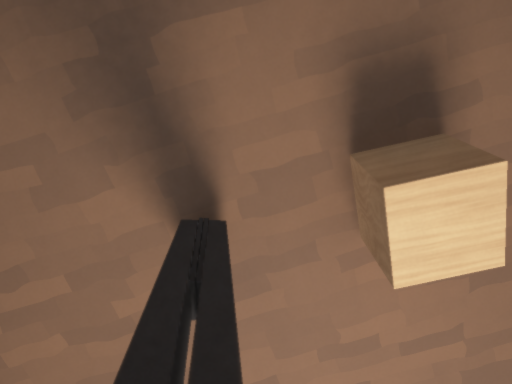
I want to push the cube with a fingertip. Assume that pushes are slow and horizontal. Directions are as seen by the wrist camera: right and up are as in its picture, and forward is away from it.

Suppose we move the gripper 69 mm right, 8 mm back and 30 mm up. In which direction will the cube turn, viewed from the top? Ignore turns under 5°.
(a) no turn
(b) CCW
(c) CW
c

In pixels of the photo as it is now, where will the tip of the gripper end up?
(397, 150)

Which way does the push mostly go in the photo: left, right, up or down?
right

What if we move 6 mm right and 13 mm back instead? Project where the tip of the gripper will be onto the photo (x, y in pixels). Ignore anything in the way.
(215, 239)
